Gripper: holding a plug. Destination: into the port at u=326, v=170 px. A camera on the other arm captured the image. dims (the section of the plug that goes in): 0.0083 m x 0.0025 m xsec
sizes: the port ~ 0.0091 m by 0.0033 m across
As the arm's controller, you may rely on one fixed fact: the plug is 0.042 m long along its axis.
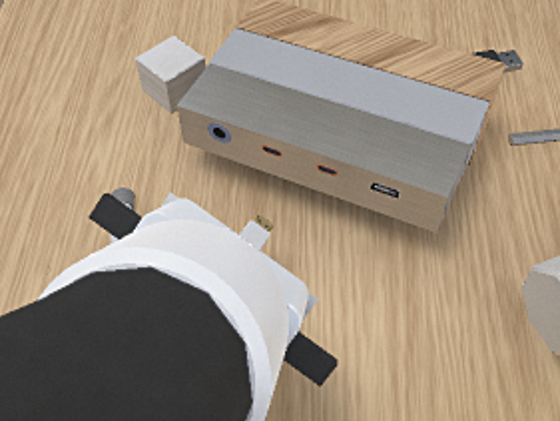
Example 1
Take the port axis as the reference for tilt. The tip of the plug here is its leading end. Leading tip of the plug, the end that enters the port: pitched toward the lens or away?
Away
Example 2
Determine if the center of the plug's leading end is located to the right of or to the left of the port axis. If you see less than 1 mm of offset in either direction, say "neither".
Left
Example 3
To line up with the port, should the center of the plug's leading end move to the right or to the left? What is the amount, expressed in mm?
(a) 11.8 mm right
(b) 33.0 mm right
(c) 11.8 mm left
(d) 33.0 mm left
a
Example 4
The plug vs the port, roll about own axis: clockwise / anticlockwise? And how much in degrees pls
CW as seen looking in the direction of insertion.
Unclear from this view: probably between 35° clockwise and 5° anticlockwise. I'd look again from closer, or from another side.
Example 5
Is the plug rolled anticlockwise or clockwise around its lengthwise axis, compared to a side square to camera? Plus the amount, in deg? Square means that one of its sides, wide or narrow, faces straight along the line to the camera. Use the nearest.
Hard to tell from this view: probably between 32° clockwise and 9° anticlockwise. I'd look again from closer, or from another side.
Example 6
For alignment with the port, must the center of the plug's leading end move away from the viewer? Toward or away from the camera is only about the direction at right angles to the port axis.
No
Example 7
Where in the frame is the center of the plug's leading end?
(265, 220)
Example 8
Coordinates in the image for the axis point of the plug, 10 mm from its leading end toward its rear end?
(255, 234)
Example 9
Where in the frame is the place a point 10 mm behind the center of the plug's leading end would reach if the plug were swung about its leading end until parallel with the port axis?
(255, 237)
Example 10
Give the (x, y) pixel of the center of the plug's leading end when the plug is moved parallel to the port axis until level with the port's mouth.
(298, 166)
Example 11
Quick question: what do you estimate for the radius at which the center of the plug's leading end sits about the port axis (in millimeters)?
14.5 mm
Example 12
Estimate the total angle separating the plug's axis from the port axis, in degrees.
10°
